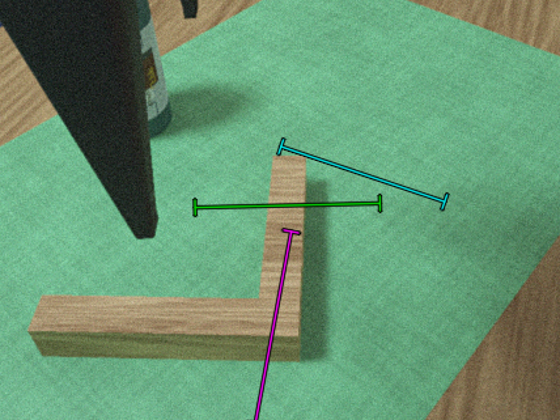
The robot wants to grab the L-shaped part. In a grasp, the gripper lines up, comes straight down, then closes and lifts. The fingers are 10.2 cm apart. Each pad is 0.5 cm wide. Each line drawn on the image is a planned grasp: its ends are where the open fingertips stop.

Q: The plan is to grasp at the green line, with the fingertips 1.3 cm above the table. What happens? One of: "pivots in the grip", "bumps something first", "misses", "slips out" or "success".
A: success
